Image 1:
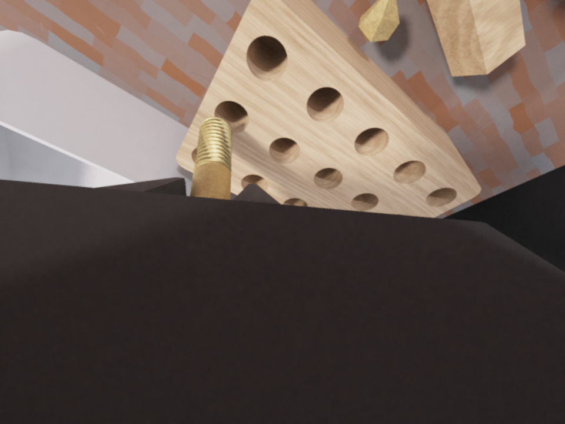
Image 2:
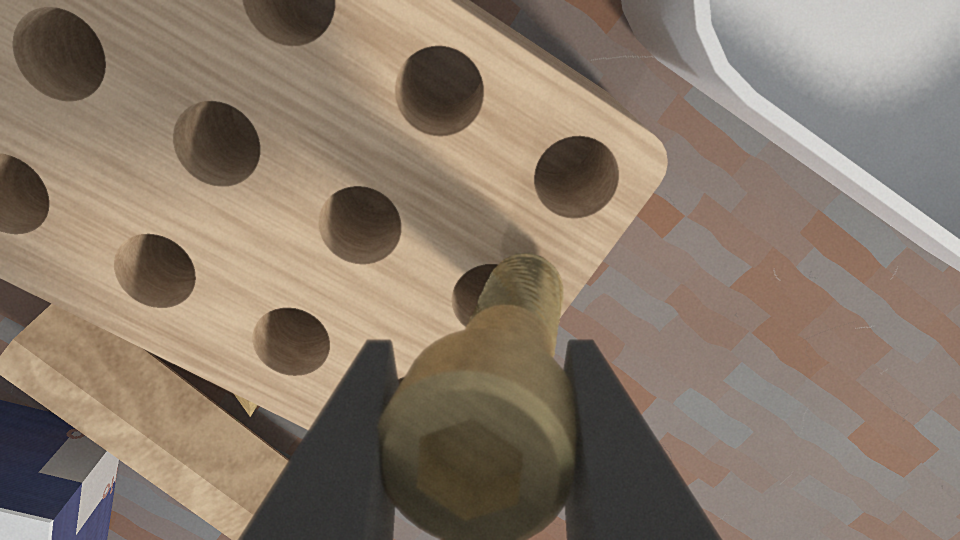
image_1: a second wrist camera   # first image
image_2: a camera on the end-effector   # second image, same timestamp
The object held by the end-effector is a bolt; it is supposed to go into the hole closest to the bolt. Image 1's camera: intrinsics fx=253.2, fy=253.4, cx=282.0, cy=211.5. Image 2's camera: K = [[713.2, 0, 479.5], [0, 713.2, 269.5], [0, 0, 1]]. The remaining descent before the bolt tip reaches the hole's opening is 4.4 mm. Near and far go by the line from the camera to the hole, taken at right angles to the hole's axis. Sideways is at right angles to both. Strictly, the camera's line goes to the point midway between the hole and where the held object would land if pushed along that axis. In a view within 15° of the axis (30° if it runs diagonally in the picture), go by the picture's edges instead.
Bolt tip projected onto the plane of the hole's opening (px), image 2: (524, 279)
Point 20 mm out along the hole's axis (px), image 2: (492, 345)
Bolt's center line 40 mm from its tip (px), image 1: (211, 191)
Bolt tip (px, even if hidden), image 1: (216, 130)

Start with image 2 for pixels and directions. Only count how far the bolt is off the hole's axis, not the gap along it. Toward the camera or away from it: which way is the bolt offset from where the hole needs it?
Toward

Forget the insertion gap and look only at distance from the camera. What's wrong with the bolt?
Too close to the camera.
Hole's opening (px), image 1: (231, 117)
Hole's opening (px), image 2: (491, 300)
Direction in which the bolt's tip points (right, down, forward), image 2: [0.16, -0.30, 0.94]
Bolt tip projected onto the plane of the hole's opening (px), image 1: (218, 125)
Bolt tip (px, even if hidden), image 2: (526, 288)
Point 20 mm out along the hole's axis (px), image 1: (222, 141)
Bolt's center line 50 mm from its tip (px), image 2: (490, 403)

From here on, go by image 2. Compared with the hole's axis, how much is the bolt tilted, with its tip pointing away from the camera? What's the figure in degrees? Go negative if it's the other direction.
+5.7

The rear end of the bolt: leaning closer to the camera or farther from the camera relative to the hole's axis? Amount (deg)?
Closer, 5.7 deg

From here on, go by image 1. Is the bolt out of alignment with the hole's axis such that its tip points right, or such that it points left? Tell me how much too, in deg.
Left, 10.6 deg

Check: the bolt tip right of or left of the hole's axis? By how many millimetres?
Left, 4 mm

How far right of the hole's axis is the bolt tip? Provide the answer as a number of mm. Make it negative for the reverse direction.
-4
